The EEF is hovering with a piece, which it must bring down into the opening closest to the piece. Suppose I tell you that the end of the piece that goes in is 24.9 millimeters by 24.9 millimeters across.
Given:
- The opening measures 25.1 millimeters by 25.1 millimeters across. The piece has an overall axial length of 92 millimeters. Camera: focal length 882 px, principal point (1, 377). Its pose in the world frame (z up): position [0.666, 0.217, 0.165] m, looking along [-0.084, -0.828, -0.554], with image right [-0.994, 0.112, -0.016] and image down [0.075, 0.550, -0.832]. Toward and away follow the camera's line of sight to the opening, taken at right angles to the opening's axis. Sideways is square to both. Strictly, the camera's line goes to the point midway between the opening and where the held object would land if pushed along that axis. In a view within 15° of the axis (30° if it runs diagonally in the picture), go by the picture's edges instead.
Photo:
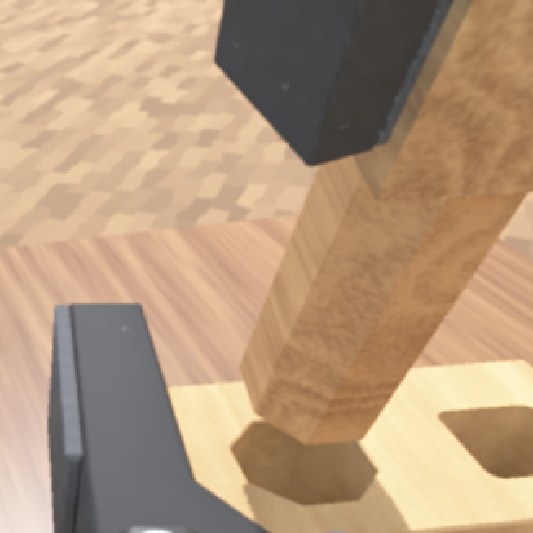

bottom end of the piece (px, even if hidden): (310, 388)
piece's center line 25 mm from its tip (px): (357, 298)
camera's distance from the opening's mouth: 17.8 cm
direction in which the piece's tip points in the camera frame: [-0.02, 0.58, 0.81]
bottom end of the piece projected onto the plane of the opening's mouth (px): (297, 448)
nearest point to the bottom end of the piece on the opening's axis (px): (316, 396)
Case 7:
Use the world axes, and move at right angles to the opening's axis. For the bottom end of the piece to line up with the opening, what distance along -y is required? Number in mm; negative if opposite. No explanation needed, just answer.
-2.8
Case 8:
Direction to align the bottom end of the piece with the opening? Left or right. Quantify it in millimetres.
1.3 mm right
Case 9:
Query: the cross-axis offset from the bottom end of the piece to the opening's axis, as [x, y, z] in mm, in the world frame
[0.0, 2.8, 0.0]
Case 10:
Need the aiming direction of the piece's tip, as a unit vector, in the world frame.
[-0.01, -0.35, -0.94]
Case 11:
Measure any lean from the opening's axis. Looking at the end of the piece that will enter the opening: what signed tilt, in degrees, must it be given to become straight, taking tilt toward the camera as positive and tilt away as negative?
18°
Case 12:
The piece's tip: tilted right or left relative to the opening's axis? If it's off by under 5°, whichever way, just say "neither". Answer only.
left
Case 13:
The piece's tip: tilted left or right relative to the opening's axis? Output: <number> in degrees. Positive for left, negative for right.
10
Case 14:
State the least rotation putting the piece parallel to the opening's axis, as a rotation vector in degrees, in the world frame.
[21, 0, 0]
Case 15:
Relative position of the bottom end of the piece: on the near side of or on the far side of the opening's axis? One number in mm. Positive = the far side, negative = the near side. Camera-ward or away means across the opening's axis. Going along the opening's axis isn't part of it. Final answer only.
2.5
